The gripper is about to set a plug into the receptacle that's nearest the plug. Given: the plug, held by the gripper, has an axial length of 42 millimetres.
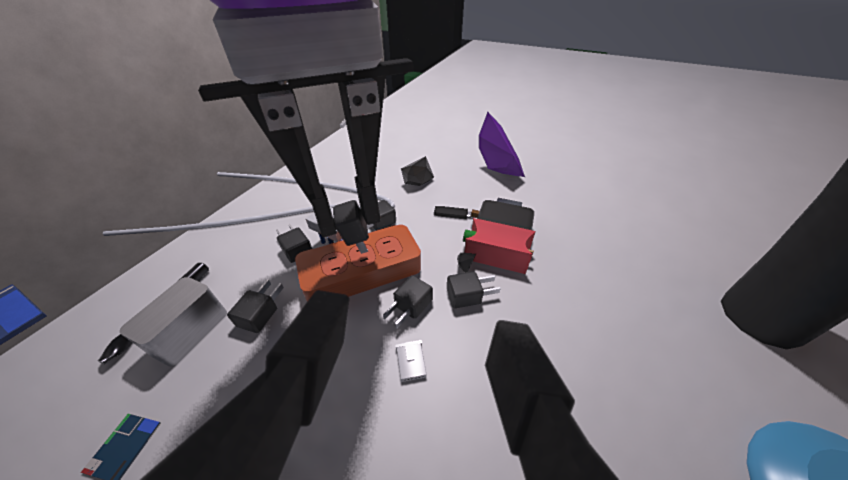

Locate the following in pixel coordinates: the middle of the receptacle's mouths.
(362, 255)
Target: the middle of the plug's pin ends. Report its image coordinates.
(364, 246)
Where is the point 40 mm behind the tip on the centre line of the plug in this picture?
(345, 213)
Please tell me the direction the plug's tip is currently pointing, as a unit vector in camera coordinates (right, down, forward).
[0.20, 0.63, 0.75]
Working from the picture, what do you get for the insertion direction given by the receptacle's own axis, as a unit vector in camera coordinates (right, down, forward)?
[0.01, 0.71, 0.70]
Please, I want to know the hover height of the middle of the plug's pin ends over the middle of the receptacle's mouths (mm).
13.7 mm
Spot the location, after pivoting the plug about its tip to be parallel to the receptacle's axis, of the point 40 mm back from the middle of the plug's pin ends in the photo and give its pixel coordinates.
(356, 209)
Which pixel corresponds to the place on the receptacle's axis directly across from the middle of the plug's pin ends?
(359, 243)
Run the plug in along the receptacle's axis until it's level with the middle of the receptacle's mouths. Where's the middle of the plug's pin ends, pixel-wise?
(366, 257)
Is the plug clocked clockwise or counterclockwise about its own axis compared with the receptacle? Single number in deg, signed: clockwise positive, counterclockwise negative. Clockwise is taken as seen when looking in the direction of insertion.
10
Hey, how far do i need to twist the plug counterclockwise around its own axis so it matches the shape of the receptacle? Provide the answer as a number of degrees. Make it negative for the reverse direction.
10
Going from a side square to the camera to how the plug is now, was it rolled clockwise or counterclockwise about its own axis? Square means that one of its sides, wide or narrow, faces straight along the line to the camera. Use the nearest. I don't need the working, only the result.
clockwise
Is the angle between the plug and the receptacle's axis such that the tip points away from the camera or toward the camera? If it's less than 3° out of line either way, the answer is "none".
none
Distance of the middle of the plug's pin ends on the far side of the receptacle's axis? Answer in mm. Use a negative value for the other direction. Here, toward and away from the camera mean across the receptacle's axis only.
-4.5
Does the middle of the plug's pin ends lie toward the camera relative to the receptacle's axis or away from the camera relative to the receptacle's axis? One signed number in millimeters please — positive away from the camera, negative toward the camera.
-4.5
